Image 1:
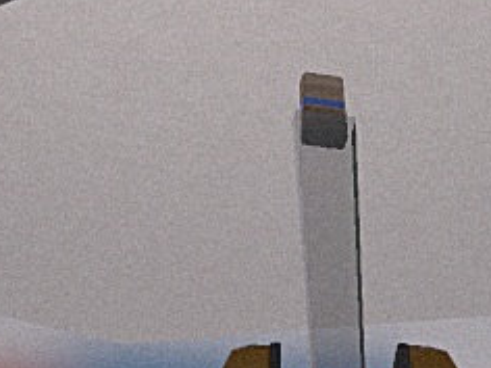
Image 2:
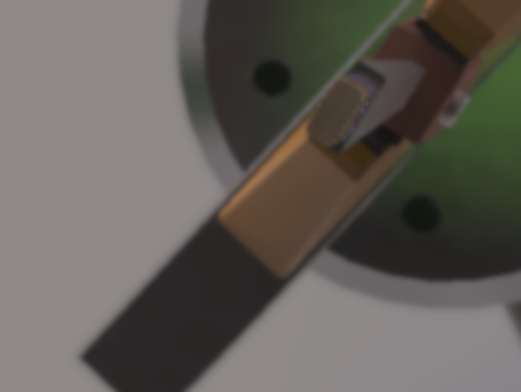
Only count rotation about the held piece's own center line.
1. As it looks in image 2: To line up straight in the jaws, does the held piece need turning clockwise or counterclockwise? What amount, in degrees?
Clockwise, 10.4°
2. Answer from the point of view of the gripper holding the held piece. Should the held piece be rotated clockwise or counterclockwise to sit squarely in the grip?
Counterclockwise
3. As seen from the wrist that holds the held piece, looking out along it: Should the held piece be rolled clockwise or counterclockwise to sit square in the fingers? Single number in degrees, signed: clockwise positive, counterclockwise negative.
-10.4
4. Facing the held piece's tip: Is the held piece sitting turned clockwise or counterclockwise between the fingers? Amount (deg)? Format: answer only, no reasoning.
Counterclockwise, 10.4°
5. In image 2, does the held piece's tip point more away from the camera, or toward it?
Toward
